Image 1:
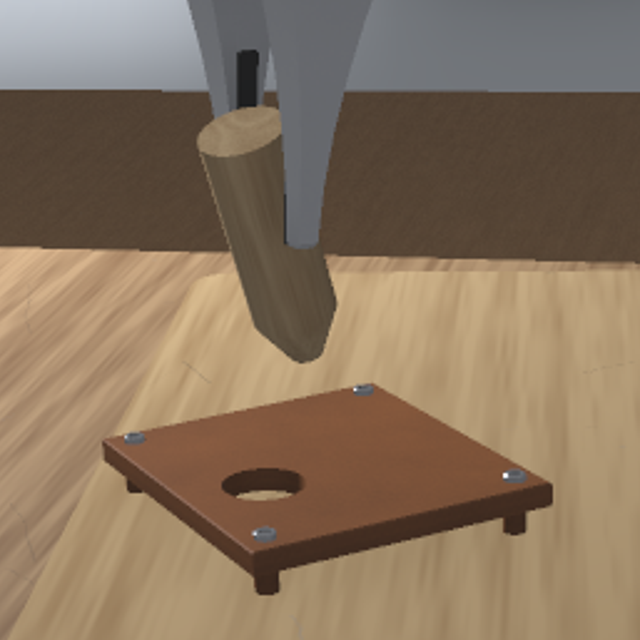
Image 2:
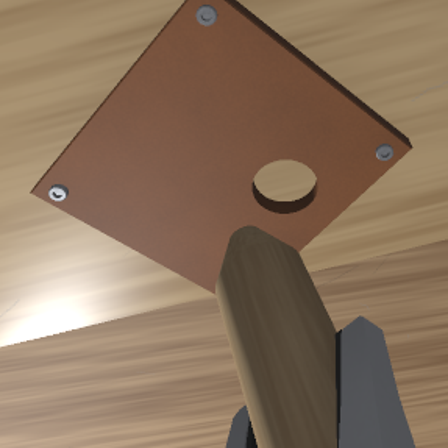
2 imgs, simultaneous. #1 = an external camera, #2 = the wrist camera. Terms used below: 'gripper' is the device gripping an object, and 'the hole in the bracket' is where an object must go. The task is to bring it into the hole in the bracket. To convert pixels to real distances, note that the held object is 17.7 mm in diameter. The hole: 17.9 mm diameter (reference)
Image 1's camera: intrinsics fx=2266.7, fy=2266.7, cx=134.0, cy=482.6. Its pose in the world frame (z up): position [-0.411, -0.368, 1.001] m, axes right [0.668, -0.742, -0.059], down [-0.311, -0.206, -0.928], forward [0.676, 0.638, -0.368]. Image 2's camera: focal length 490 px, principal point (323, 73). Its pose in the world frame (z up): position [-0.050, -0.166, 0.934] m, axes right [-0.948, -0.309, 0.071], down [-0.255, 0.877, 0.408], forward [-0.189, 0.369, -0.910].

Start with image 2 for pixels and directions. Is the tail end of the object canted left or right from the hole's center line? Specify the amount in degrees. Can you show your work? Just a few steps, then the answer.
Tip at (245, 238)
30 mm back along its center line: (294, 369)
If it were straight, that would be at (231, 373)
The difference has a component of 63.6 px right
At about 6.21 px/mm, that's 63.6 / 6.21 = 10.2 mm
Its tail end leans asin(10.2 / 30) = 20° that way, so its tip points left
Final answer: Right, 20°

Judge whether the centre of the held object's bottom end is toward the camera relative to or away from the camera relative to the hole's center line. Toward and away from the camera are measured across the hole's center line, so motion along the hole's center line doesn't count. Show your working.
Image 2: tip at (245, 238), hole at (285, 187)
Image 1: tip at (307, 352), hole at (263, 483)
Let g be the gap along the axis, d the offset away from image 2's camera, and s the offset to the right in image 2
s ≈ -9.0 mm
In image 2 it looks 10.4 mm out along the axis: 0.6 g + 0.8 d + 0.04 s = 10.4
In image 1 it looks 26.6 mm out along the axis: 0.93 g + 0.17 d - 0.33 s = 26.6
Solving: g = 26.6 mm, d = -6.5 mm
Final answer: Toward

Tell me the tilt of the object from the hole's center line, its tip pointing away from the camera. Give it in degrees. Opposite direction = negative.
-4
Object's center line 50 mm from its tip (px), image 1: (246, 147)
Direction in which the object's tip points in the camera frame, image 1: [0.28, 0.76, 0.59]
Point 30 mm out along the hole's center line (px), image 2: (285, 273)
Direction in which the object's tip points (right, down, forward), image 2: [-0.40, -0.46, 0.79]
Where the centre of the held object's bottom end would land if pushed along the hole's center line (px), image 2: (252, 165)
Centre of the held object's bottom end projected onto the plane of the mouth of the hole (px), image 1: (311, 473)
